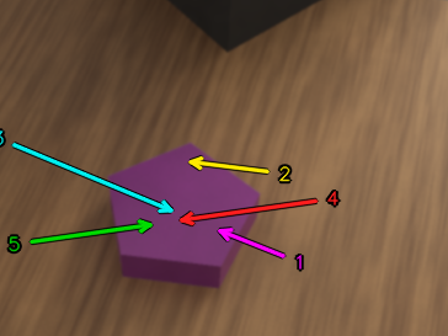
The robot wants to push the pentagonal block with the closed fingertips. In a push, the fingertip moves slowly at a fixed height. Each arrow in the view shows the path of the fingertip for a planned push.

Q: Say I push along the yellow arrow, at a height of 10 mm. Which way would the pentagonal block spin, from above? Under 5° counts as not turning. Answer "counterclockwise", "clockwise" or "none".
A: counterclockwise
